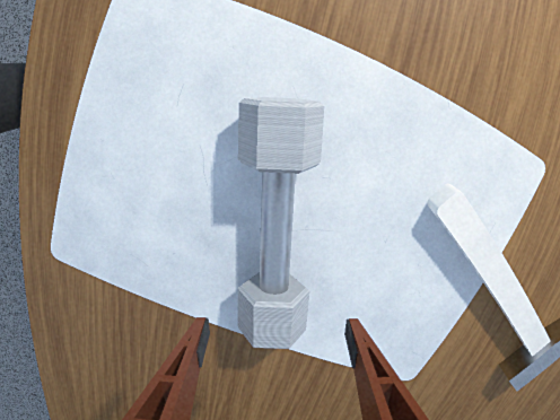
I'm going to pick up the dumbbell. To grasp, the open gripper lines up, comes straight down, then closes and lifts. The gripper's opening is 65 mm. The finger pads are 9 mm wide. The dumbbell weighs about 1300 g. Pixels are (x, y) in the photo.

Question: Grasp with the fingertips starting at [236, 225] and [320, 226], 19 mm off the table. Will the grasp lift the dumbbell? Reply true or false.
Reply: true
